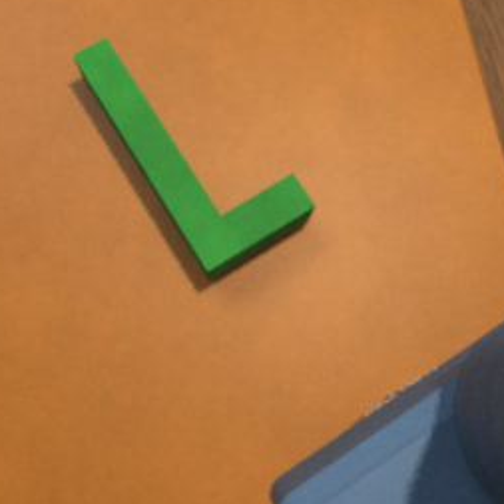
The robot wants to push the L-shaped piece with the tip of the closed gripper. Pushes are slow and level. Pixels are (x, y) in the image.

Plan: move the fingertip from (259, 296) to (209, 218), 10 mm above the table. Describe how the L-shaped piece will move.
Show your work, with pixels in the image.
In the image, it goes mostly up.
The center of mass is at (182, 171).
The push's line passes through the center of mass.
Pushing up, through the center of mass, slides it with almost no turn.
Answer: It slides along with almost no turn.
